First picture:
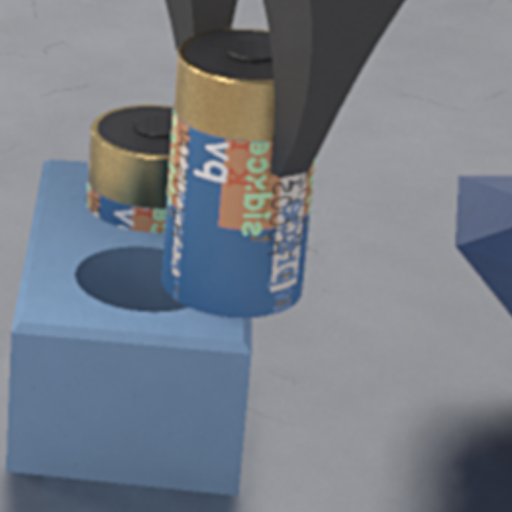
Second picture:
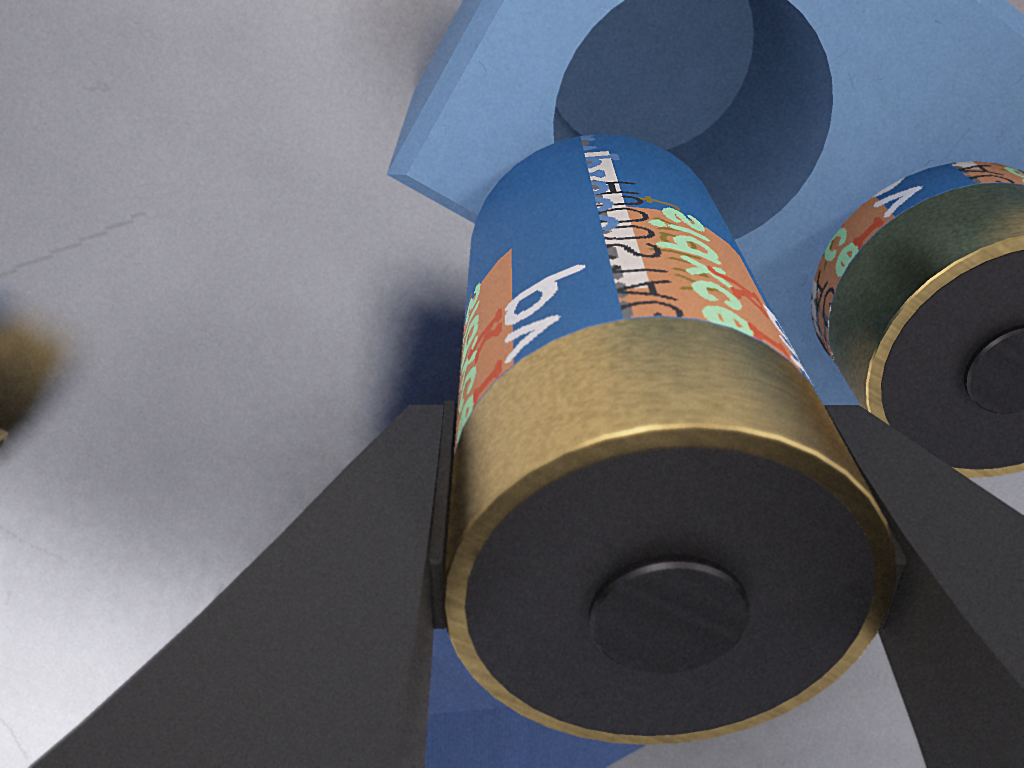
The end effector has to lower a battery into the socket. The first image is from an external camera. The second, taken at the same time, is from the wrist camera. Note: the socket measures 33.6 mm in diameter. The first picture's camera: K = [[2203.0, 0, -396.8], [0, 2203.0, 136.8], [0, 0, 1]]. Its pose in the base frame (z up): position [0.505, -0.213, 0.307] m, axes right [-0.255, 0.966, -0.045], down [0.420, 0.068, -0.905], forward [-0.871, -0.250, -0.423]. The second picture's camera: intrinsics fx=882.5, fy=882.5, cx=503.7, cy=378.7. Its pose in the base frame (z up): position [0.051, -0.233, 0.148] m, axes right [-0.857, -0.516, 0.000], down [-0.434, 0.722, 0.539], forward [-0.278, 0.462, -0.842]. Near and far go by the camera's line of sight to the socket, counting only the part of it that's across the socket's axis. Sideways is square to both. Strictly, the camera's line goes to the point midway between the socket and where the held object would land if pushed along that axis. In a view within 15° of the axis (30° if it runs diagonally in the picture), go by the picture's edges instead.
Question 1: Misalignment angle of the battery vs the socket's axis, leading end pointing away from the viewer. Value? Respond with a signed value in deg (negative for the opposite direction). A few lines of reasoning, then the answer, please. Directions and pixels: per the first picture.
If it were straight, the battery would be seen about 62° from end-on
It's seen about 62° from end-on
Its tail end leans 62 - 62 = 0°
Answer: 0
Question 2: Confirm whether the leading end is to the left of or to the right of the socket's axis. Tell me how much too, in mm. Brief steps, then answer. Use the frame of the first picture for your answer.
Leading end at [231, 285], socket at [144, 278]
Gap along the axis ≈ 0.2 mm
Pushed straight in, it lands at [231, 286]
Its miss has a component of 87.2 px to the right
Scale that way ≈ 4.25 px/mm
Offset = 87.2 / 4.25 = 20.5 mm
Answer: 20.5 mm right
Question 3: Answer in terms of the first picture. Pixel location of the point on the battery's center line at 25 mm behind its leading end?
[239, 193]
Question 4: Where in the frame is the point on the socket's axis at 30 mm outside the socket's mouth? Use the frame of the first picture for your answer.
[151, 168]
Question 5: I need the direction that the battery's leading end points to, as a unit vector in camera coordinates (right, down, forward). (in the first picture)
[0.05, 0.90, 0.42]
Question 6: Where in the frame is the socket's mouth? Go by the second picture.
[691, 124]
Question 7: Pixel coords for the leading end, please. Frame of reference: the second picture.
[595, 257]
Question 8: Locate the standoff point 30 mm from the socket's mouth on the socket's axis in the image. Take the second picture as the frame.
[749, 220]
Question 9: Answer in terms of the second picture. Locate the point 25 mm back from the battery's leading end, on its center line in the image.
[615, 355]
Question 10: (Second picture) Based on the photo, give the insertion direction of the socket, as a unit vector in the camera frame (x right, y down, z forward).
[0.00, -0.54, 0.84]
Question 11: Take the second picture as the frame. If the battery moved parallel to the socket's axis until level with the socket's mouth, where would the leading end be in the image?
[594, 257]
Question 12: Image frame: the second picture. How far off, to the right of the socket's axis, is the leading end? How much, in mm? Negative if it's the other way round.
-16.8
